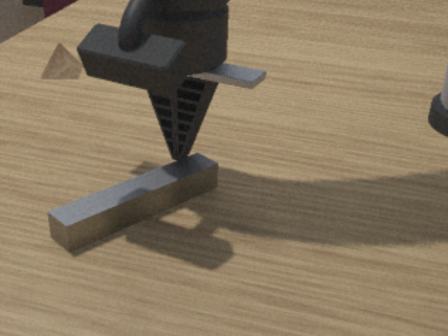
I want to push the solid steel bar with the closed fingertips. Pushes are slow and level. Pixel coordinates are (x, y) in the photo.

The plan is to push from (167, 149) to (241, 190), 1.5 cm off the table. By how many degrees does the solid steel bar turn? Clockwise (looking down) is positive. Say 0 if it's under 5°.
39

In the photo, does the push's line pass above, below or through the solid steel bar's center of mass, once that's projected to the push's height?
Above it

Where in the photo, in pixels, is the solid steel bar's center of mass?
(138, 198)

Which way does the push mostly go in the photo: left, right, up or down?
right
